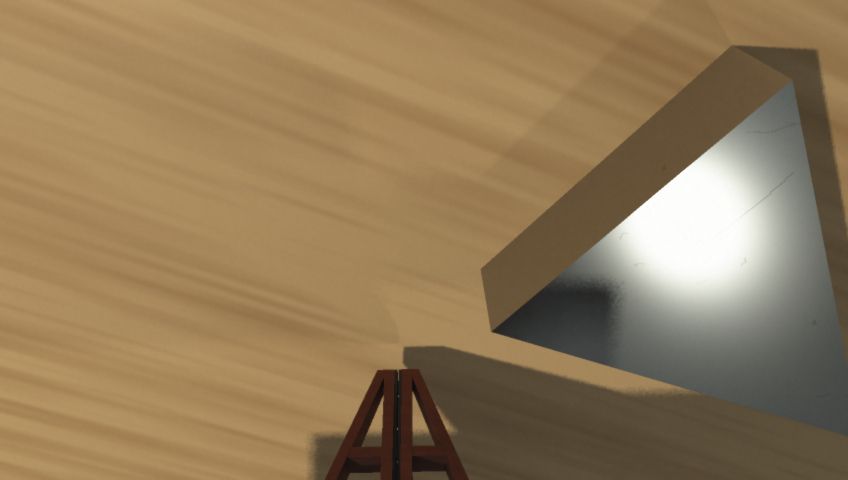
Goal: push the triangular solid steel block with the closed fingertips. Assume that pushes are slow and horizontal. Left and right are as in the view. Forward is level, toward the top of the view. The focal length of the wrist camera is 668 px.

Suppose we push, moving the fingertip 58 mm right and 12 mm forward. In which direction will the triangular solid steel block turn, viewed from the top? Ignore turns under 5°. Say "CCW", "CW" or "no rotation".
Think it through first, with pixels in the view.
The push goes from (398, 376) to (702, 325).
In the view, it goes mostly right.
The center of mass is at (694, 270). Projected to the push's height, it's at (690, 265).
The push's line passes below the center of mass.
Pushing right, below the center of mass, turns it counterclockwise.
Answer: CCW
